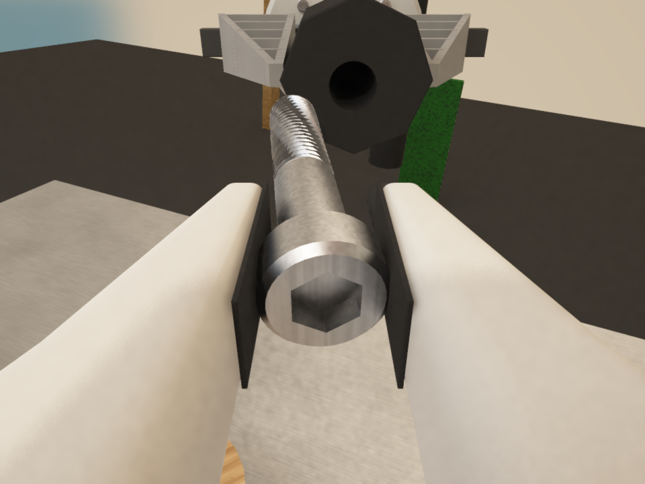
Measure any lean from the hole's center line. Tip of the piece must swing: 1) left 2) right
2
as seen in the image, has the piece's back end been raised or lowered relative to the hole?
it's been lowered.
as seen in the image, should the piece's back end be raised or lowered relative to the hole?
it should be raised.
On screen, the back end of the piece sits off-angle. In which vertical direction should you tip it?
Up
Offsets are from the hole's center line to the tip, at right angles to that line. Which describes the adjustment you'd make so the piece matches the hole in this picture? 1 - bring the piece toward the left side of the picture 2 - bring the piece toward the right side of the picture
2
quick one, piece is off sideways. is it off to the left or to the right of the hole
to the left
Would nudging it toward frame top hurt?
No
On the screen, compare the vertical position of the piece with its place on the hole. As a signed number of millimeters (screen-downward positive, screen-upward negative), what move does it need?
-5.8 mm
